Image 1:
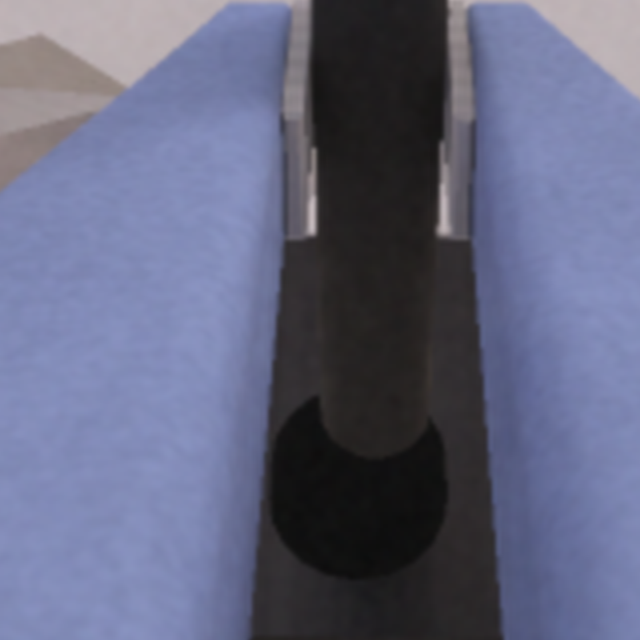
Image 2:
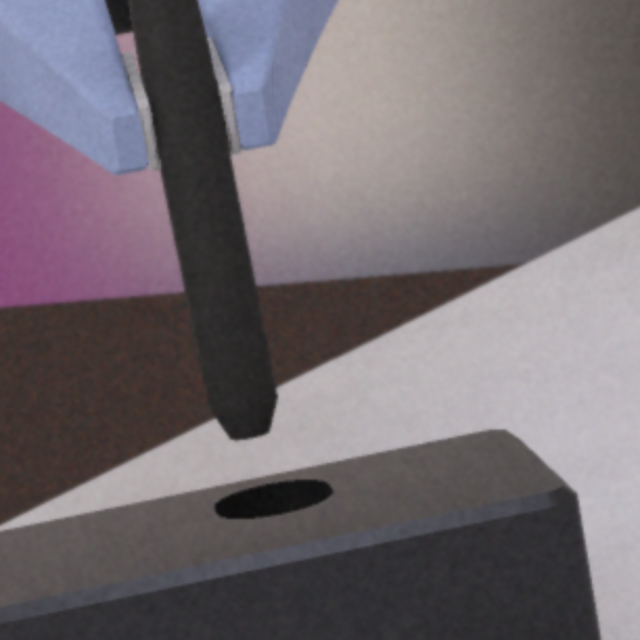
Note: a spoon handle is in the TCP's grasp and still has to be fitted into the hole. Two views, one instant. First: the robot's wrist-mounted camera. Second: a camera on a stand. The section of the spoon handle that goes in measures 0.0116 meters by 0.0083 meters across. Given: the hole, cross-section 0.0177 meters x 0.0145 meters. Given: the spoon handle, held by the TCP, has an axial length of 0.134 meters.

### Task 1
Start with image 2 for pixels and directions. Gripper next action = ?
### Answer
It's lined up and straight, so push it straight in.
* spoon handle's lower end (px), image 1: [375, 418]
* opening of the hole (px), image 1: [358, 478]
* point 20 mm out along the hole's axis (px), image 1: [357, 334]
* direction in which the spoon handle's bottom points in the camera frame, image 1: [-0.01, 0.73, 0.68]
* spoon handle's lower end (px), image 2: [249, 433]
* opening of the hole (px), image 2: [273, 499]
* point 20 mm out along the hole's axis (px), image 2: [242, 340]
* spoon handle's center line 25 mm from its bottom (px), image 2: [208, 231]
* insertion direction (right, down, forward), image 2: [0.17, 0.95, 0.26]
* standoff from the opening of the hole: 8.6 mm
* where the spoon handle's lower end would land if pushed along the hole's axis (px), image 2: [262, 501]
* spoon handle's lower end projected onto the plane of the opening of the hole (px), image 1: [375, 477]
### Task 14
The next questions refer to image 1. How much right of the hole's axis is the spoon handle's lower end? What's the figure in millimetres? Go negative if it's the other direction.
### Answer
1.4
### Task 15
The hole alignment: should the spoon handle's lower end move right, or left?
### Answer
left
